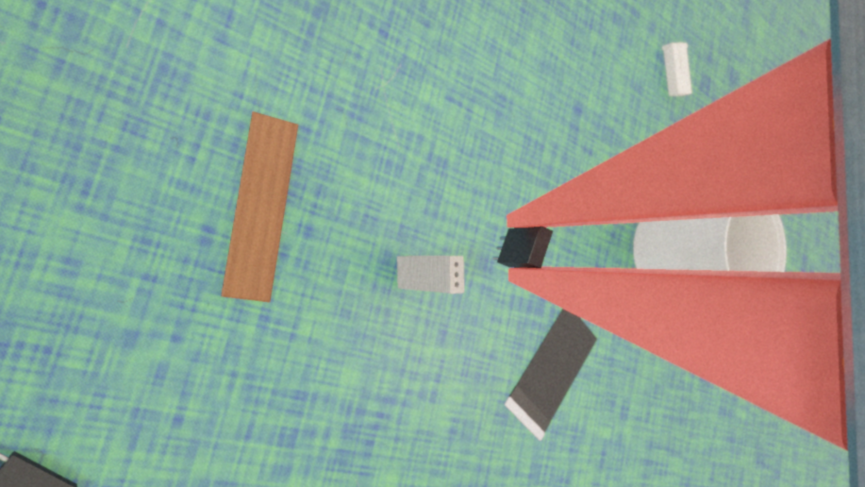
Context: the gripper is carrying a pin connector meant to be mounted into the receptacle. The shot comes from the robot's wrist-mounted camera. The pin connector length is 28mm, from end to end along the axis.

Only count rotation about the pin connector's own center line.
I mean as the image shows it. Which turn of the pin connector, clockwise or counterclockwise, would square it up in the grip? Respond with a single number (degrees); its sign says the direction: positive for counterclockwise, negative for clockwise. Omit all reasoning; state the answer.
22

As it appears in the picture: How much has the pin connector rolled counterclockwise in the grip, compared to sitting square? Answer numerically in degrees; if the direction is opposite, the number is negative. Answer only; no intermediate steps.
-22

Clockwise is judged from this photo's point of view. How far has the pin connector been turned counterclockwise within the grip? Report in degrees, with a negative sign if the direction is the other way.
-22

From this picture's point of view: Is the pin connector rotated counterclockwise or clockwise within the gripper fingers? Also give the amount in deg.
clockwise, 22°

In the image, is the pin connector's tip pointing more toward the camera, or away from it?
away
